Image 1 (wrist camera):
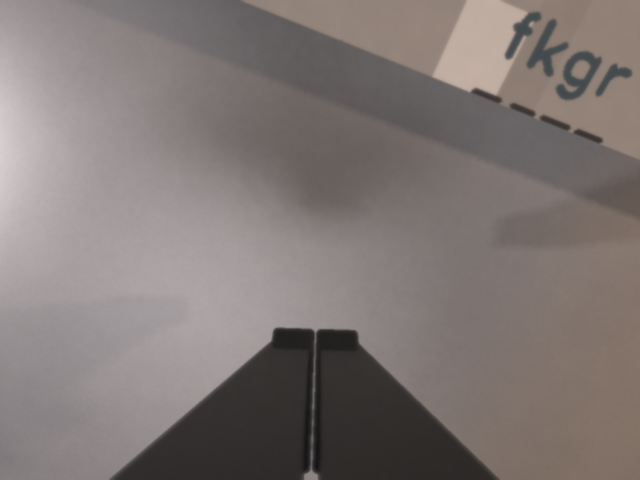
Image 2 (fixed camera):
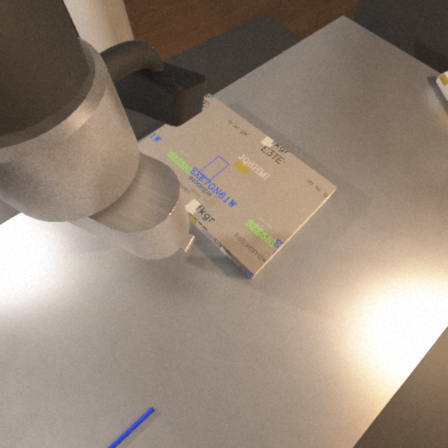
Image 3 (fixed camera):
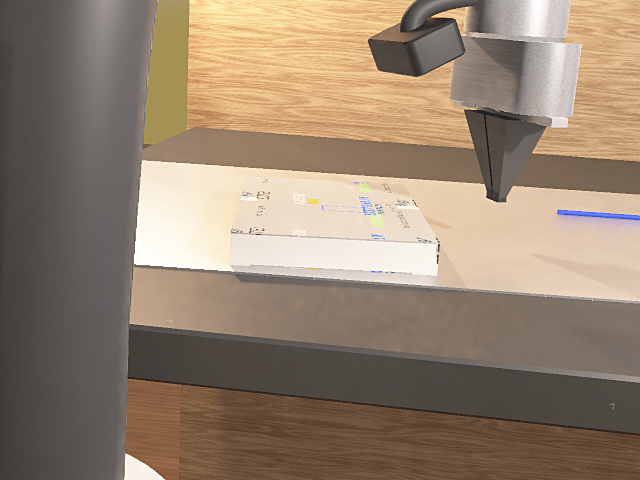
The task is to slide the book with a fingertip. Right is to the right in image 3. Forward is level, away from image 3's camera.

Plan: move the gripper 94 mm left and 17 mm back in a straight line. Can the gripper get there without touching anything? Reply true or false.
true
